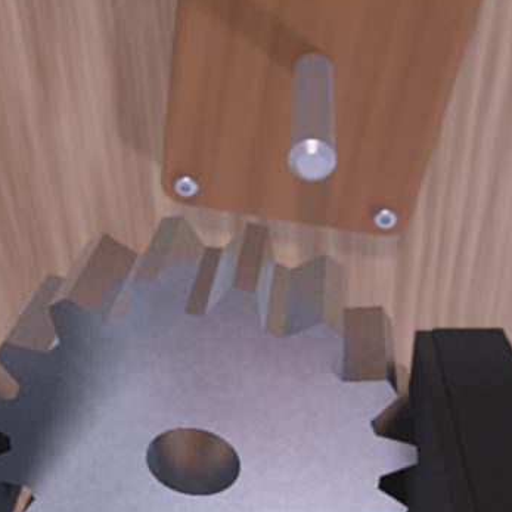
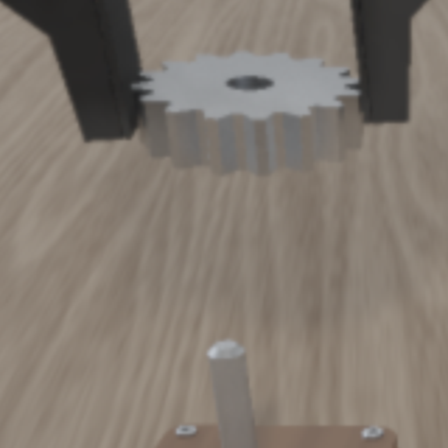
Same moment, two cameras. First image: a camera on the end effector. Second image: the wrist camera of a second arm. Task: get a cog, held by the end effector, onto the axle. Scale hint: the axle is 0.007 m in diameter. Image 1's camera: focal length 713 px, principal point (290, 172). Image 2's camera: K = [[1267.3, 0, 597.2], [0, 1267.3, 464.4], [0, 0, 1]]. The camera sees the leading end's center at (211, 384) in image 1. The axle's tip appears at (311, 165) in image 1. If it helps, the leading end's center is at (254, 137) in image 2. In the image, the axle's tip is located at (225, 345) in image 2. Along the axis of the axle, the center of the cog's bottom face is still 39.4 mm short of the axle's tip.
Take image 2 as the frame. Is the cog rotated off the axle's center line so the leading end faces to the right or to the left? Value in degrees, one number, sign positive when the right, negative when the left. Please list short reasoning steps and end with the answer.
Leading end at (254, 137)
10 mm back along its center line: (249, 82)
If it were straight, that would be at (247, 81)
The difference has a component of 1.7 px to the right
At about 5.77 px/mm, that's 1.7 / 5.77 = 0.3 mm
Its back end leans asin(0.3 / 10) = 2° that way, so its leading end points to the left
Answer: -2
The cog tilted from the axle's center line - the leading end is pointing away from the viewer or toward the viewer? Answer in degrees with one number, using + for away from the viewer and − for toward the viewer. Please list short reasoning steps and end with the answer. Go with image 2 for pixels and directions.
If it were straight, the cog would be seen about 76° from end-on
It's seen about 71° from end-on
Its back end leans 76 - 71 = 5° toward the viewer, so its leading end points away from the viewer
Answer: 5
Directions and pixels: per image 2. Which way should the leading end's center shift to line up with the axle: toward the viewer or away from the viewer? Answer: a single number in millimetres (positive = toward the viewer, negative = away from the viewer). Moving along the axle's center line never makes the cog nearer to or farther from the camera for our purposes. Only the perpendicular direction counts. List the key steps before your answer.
Image 2: leading end at (254, 137), axle at (225, 345)
Image 1: leading end at (211, 384), axle at (311, 165)
Let g be the gap along the axis, d the offset away from image 2's camera, and s the offset to the right in image 2
s ≈ 10.1 mm
In image 2 it looks 36.8 mm out along the axis: 0.92 g + 0.38 d - 0.01 s = 36.8
In image 1 it looks 22.5 mm out along the axis: 0.52 g + 0.85 d + 0.09 s = 22.5
Solving: g = 39.6 mm, d = 1.2 mm
Answer: 1.2
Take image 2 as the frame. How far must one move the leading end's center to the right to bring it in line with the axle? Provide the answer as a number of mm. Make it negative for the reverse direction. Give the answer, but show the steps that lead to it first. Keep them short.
Leading end at (254, 137), axle at (225, 345)
Gap along the axis ≈ 39.4 mm
Pushed straight on, it lands at (278, 337)
Its miss has a component of 53.1 px to the right
Scale that way ≈ 5.27 px/mm
Offset = 53.1 / 5.27 = 10.1 mm
Answer: -10.1
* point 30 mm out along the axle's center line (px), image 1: (309, 305)
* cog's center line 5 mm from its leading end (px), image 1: (203, 421)
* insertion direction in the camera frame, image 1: [0.03, -0.53, 0.85]
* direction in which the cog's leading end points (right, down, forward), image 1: [0.07, -0.45, 0.89]
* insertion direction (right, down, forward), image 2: [-0.01, 0.88, 0.48]
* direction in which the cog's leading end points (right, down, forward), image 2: [-0.07, 0.83, 0.55]
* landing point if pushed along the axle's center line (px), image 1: (245, 178)
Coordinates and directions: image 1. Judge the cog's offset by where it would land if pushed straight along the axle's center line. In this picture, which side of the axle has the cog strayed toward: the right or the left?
It has strayed toward the left.
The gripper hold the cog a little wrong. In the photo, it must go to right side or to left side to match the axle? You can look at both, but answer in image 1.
Right side
